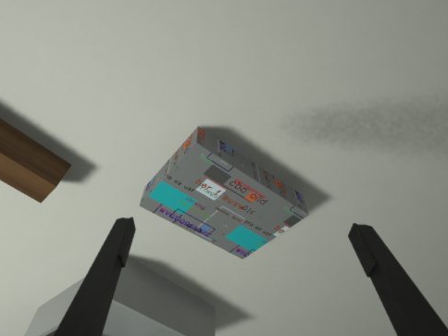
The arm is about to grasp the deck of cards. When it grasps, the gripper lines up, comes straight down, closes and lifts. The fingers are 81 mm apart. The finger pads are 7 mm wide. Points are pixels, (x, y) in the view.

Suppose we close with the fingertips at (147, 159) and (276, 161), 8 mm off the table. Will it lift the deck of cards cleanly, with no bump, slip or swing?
No
